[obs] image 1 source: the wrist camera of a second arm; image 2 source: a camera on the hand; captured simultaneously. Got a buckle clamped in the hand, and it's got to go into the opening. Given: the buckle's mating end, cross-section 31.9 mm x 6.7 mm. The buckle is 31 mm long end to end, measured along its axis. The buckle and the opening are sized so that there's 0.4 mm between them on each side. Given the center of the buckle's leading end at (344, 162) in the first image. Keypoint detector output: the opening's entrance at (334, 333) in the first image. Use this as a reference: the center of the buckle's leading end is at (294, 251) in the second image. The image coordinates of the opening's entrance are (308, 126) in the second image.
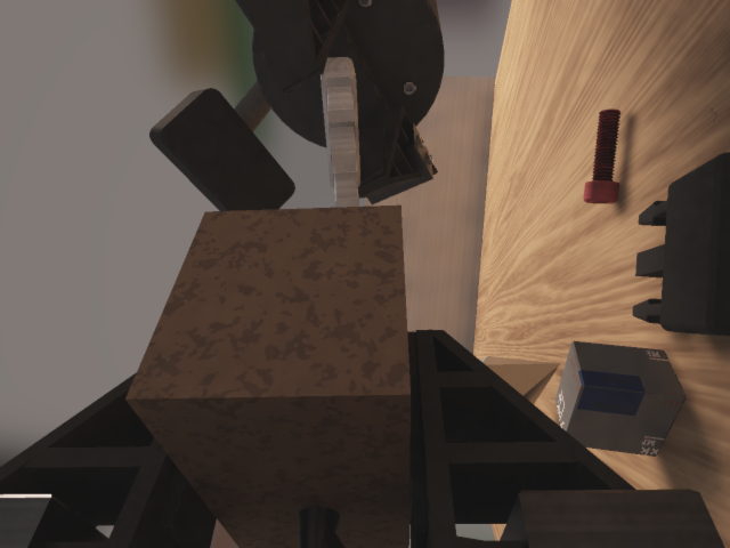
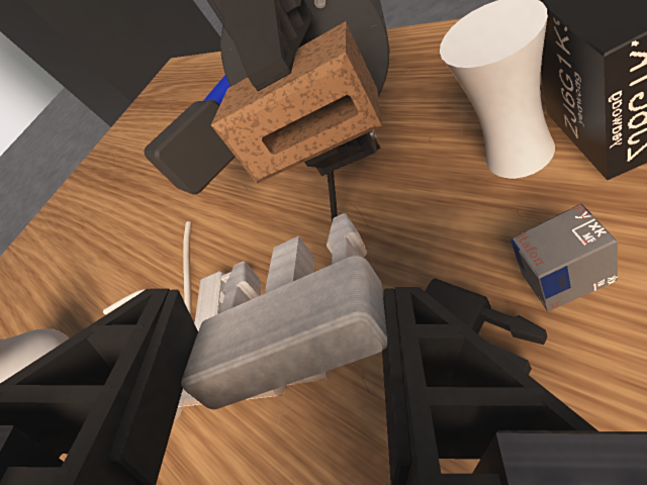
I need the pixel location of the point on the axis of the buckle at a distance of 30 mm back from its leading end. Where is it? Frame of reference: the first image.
(340, 118)
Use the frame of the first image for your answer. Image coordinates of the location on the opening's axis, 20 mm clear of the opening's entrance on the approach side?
(341, 257)
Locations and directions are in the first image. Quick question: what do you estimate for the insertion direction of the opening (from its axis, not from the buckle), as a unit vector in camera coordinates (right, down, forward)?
[-0.01, 0.71, -0.71]
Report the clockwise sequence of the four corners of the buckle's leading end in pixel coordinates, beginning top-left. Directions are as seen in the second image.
(232, 265), (345, 212), (360, 236), (250, 285)
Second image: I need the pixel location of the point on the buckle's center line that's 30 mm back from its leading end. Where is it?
(279, 364)
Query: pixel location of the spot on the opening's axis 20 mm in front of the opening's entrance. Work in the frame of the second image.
(304, 160)
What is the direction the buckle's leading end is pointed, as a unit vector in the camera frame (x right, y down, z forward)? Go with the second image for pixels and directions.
[0.02, -0.60, 0.80]
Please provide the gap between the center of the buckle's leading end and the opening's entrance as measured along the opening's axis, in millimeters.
59.4 mm
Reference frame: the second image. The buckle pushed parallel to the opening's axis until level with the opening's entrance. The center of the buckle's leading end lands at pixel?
(310, 120)
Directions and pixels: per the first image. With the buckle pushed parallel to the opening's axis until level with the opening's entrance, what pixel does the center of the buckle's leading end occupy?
(327, 338)
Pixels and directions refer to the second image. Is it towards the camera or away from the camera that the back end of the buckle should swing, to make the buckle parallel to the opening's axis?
away
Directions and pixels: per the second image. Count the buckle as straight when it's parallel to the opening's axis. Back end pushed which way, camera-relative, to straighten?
Away from the camera.
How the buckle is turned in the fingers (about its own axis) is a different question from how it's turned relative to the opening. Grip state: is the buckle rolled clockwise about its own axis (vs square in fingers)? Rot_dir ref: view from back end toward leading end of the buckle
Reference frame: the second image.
no
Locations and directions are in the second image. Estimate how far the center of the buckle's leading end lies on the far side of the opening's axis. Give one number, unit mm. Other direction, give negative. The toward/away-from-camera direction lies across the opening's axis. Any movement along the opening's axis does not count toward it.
-2.1
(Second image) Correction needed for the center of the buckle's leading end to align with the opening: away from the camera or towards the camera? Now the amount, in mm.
away, 2.1 mm
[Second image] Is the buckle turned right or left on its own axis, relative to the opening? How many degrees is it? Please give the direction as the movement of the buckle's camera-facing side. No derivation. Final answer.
left, 1.7°
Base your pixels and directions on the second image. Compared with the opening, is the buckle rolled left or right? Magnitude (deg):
left, 1.7°
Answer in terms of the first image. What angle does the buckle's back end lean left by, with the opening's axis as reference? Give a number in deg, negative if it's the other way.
5.2
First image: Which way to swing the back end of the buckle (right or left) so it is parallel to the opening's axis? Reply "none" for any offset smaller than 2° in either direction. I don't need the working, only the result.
right
